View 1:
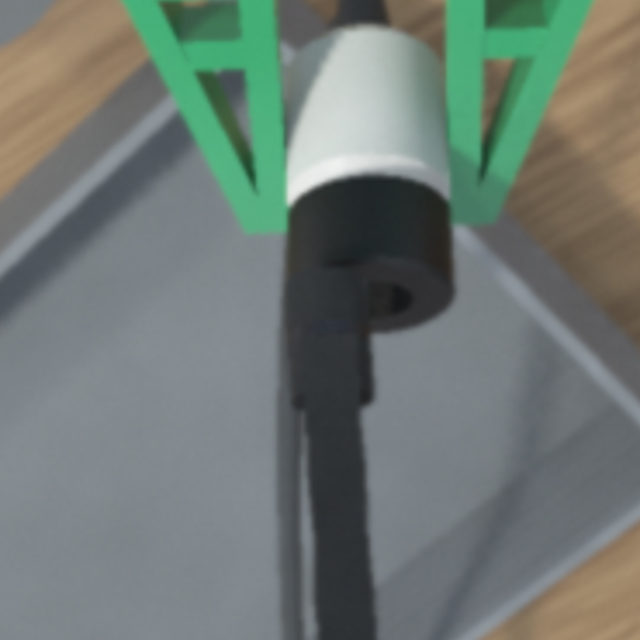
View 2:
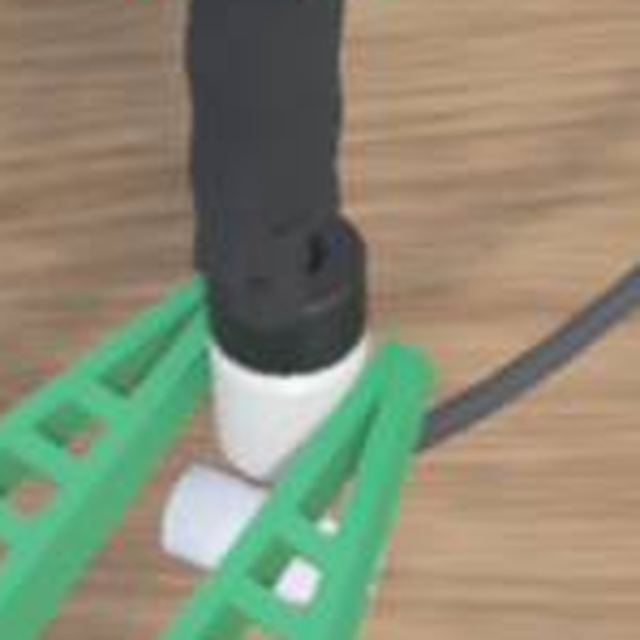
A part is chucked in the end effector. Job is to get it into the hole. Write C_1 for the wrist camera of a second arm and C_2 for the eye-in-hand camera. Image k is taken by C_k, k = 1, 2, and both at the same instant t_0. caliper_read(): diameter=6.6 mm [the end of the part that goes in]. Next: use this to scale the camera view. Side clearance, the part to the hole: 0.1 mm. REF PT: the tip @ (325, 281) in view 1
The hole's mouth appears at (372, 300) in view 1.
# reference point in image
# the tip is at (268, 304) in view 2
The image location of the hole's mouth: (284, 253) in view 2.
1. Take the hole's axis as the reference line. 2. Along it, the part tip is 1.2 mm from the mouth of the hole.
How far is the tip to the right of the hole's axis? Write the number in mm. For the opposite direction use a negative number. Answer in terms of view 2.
-1.5
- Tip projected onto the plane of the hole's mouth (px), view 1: (325, 267)
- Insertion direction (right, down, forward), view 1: [-0.02, -0.92, 0.40]
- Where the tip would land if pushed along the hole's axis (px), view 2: (269, 315)
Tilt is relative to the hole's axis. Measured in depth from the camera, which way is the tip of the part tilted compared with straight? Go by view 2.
Toward the camera
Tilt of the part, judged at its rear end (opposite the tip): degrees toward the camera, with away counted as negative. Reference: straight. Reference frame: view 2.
-5°
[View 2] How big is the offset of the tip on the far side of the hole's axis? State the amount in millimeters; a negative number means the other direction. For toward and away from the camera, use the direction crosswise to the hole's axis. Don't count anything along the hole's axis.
-7.0
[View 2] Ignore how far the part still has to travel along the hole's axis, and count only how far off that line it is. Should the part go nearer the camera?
No
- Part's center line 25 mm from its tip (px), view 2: (266, 50)
